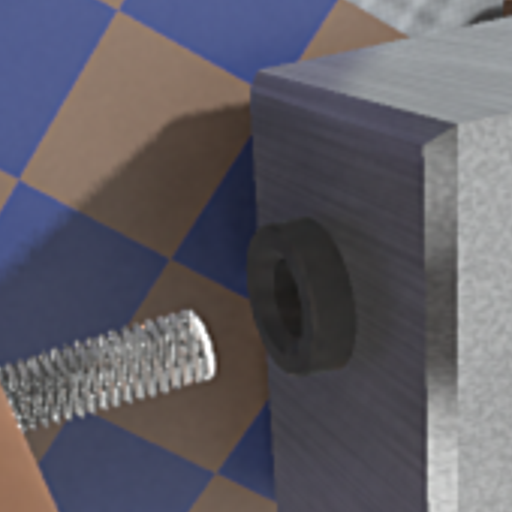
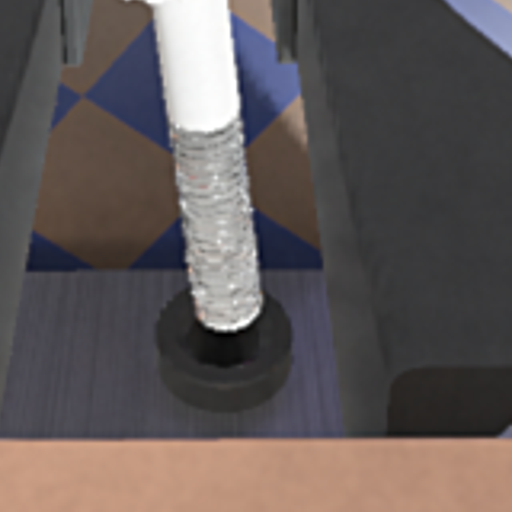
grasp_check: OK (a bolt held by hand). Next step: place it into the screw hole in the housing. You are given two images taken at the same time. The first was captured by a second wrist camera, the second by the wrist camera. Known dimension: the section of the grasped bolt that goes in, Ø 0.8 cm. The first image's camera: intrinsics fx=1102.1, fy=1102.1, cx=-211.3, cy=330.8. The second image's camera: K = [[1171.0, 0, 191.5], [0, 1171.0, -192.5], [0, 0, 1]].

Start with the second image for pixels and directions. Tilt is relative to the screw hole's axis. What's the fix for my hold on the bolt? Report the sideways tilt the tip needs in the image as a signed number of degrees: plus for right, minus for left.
-6°
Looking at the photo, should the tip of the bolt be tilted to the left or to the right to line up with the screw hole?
To the left.
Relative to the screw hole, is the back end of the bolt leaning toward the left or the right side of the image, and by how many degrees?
Toward the left side, 6 degrees
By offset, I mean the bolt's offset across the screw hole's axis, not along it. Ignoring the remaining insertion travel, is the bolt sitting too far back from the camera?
No.
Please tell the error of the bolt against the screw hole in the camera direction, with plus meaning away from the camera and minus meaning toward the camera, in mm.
-8 mm
